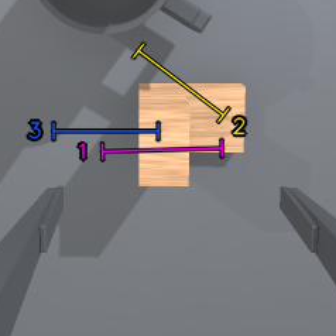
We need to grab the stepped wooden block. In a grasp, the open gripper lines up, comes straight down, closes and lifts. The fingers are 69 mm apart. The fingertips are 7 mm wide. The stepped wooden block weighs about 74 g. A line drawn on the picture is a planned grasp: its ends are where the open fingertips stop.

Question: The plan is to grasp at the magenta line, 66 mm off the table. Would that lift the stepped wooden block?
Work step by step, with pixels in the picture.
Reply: Open fingertips: (102, 151) and (221, 148)
Way in: clear.
The fingers overlap it by 5 mm from their tips.
Width at the pads: 28 mm
Once gripped, the pads press on it head-on.
Weight: about 74 g
Center of mass: (173, 125), 11 mm horizontally from the middle of where it's gripped
The pads can hold that.
Answer: Yes.
